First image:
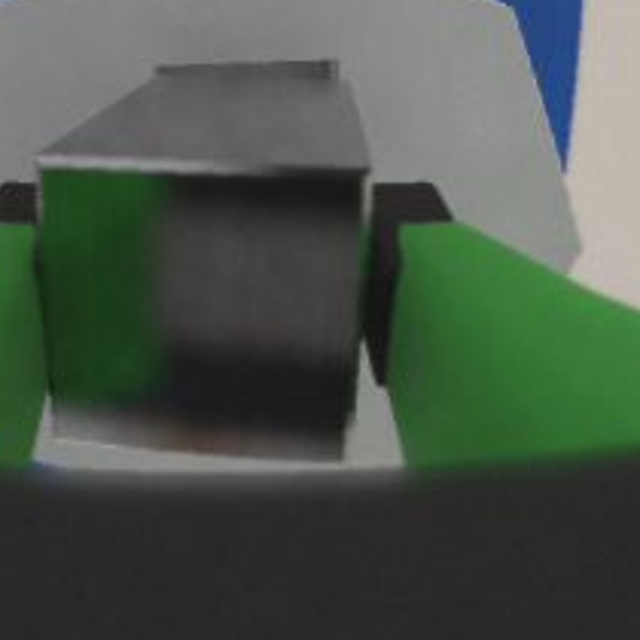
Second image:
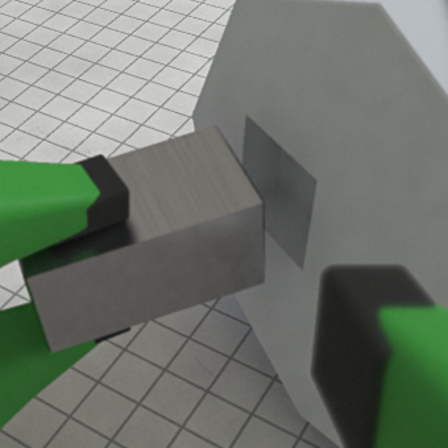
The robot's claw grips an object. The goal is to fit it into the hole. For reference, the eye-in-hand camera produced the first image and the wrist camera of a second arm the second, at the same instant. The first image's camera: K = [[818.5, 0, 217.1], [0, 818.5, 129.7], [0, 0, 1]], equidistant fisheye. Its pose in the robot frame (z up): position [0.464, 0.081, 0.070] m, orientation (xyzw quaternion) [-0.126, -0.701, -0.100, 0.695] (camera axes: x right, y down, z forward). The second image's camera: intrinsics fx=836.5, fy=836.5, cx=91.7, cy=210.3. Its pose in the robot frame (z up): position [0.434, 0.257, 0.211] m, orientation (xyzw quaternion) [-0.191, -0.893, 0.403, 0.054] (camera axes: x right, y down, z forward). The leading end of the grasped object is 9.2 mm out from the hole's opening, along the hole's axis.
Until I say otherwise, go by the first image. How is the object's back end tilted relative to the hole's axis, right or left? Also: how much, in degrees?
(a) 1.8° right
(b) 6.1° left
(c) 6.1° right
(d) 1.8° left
b
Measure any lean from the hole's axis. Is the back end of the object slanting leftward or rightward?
It slants leftward.
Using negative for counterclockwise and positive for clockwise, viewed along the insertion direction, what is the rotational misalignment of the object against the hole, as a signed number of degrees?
+2.2°
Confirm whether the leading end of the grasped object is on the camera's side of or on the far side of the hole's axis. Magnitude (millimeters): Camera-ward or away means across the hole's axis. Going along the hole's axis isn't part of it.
camera's side, 0.2 mm
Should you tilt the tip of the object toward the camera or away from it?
toward
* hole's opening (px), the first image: (248, 149)
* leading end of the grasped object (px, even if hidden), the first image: (251, 170)
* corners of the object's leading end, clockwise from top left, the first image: (162, 79), (344, 84), (336, 258), (163, 250)
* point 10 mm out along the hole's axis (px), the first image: (251, 174)
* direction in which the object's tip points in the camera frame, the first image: [0.12, -0.19, 0.97]
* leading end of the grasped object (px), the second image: (242, 203)
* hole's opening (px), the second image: (274, 192)
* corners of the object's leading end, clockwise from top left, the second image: (218, 128), (264, 201), (265, 278), (223, 204)
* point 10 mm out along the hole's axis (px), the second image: (239, 205)
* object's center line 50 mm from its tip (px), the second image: (47, 265)
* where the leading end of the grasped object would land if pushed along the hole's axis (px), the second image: (273, 191)
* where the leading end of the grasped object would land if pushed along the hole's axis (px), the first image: (249, 148)
